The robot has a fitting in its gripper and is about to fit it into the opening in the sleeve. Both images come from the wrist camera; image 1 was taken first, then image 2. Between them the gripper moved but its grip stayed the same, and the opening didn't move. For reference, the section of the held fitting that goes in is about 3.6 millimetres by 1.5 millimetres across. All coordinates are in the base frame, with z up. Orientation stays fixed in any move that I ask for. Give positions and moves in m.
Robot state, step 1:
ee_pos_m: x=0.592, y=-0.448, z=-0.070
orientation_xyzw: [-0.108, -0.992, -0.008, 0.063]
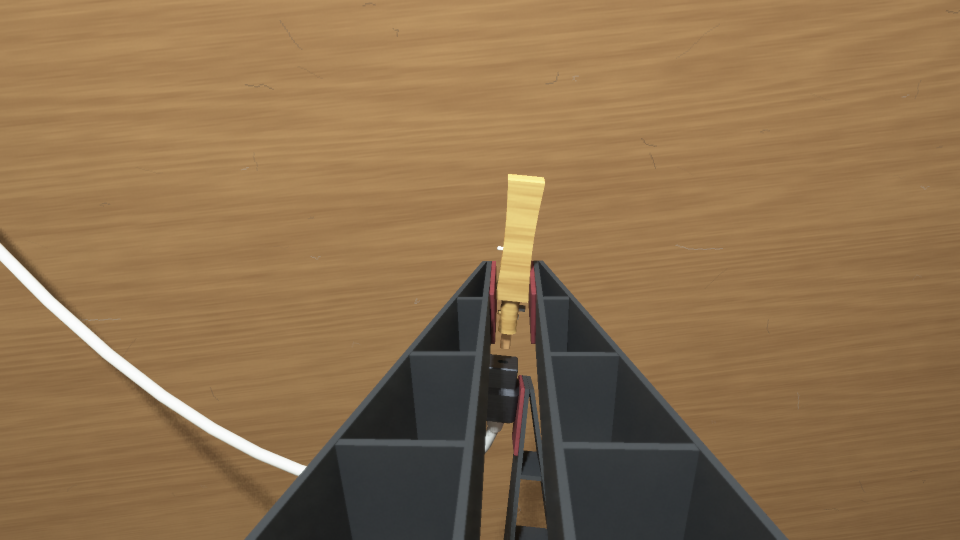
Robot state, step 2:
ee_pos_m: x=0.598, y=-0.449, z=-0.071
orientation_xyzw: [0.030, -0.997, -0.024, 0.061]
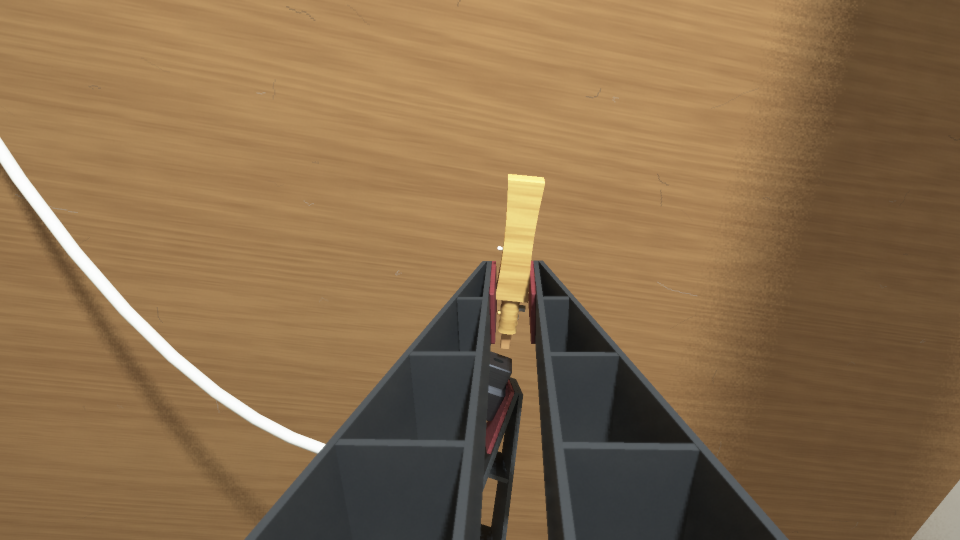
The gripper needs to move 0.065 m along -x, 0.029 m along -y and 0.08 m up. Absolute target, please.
x=0.533, y=-0.478, z=0.009
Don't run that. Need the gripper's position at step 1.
x=0.592, y=-0.448, z=-0.070
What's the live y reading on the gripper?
-0.449
